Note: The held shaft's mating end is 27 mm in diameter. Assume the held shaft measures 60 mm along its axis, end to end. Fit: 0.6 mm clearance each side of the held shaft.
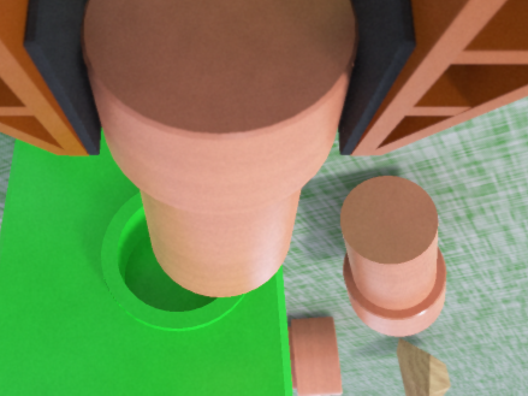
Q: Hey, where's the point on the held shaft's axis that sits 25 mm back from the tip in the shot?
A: (220, 163)
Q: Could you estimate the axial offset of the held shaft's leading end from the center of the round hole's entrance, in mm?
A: 25
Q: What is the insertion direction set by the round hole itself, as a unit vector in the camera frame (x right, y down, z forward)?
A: [0.00, 0.57, 0.82]
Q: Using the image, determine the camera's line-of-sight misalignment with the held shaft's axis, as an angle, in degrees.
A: 24
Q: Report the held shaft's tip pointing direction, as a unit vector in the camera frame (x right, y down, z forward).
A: [0.00, 0.57, 0.82]
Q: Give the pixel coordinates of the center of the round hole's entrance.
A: (179, 249)
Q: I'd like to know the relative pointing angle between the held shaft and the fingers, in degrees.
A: 13
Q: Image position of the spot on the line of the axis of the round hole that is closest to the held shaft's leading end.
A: (173, 199)
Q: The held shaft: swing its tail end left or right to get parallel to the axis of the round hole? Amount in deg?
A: 0°
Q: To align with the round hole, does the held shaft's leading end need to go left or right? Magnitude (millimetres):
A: 9 mm left
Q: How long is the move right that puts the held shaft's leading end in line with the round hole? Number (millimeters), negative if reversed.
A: -9
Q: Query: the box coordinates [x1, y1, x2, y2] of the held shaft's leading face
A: [150, 166, 290, 296]
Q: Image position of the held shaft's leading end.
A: (220, 227)
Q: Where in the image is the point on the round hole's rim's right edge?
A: (241, 245)
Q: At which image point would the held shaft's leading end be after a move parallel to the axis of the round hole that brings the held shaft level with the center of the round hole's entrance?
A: (220, 275)
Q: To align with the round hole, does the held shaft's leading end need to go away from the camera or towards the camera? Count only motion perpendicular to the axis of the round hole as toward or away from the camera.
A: Away
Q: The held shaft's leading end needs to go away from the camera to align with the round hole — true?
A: Yes
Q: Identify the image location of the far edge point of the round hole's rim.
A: (176, 194)
